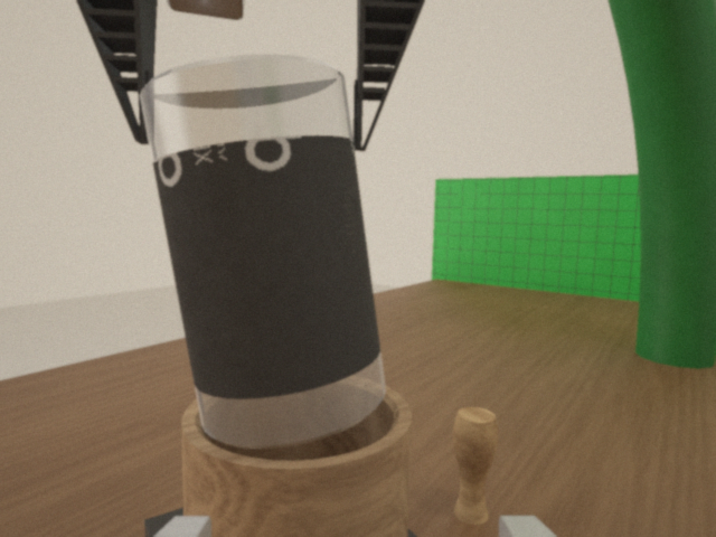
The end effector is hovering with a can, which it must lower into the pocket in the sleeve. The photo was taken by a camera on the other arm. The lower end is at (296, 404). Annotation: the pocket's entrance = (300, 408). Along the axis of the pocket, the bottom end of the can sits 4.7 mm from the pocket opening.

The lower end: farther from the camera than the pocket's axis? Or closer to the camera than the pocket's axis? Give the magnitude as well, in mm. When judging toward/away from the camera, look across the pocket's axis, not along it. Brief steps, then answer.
Lower end at (296, 404), pocket at (300, 408)
Gap along the axis ≈ 4.7 mm
Pushed straight in, it lands at (296, 416)
Its miss has a component of 8.3 px closer to the camera
Scale that way ≈ 1.17 px/mm
Offset = 8.3 / 1.17 = 7.1 mm
=> Closer, 7.1 mm
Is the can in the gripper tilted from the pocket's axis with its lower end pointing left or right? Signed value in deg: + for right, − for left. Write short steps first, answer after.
Lower end at (296, 404)
50 mm back along its center line: (274, 264)
If it were straight, that would be at (297, 263)
The difference has a component of 22.9 px left
At about 2.98 px/mm, that's 22.9 / 2.98 = 7.7 mm
Its upper end leans asin(7.7 / 50) = 9° that way, so its lower end points right
=> 9
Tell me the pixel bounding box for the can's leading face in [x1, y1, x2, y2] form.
[209, 372, 380, 448]
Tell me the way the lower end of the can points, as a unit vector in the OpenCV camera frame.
[0.13, 0.98, 0.13]
